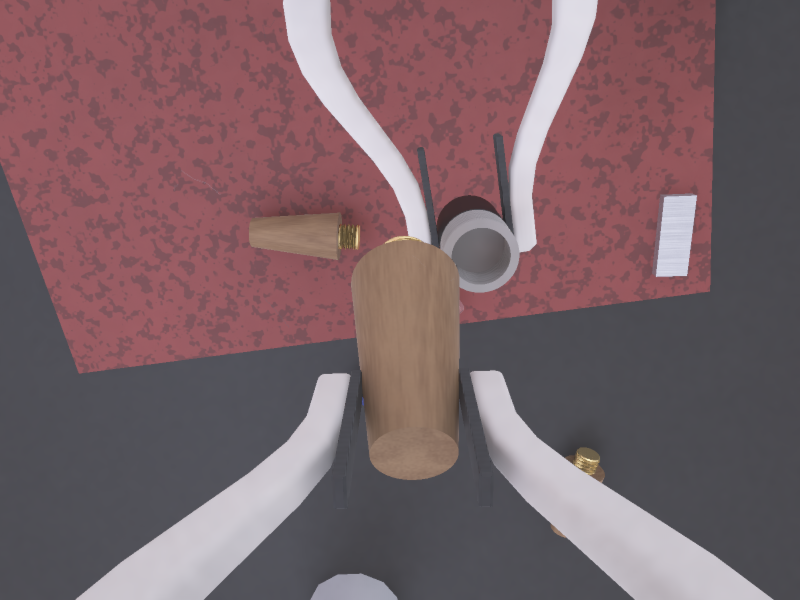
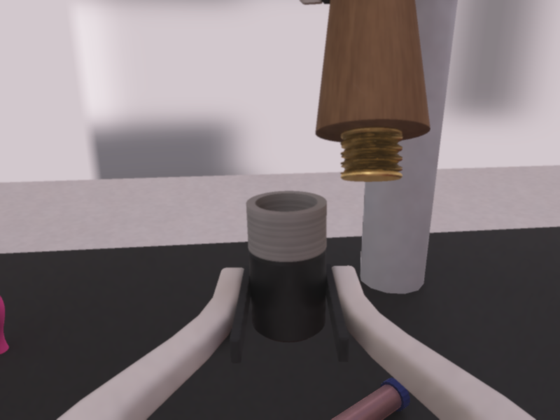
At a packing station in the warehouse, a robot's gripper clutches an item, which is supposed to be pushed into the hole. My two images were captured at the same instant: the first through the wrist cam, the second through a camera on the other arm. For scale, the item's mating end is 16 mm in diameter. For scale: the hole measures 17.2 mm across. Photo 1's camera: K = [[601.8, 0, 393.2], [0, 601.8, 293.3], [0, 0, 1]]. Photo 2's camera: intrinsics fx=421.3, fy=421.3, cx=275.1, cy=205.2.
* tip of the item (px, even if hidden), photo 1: (404, 257)
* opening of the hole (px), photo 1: (481, 256)
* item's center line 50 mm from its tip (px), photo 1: (411, 396)
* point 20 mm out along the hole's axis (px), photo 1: (490, 278)
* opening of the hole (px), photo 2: (286, 201)
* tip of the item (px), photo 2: (371, 179)
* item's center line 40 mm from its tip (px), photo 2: (371, 25)
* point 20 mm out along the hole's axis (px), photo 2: (284, 128)
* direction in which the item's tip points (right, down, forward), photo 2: [-0.01, 1.00, -0.04]
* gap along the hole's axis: 7.4 mm
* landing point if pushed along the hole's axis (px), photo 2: (369, 206)
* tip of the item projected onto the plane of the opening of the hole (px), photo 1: (404, 250)
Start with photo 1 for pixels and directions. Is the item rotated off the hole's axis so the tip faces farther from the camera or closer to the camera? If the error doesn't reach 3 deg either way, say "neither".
closer
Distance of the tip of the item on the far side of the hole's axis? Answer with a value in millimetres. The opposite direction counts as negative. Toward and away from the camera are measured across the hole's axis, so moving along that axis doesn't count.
-6.9
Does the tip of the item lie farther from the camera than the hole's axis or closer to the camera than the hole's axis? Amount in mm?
closer, 6.9 mm
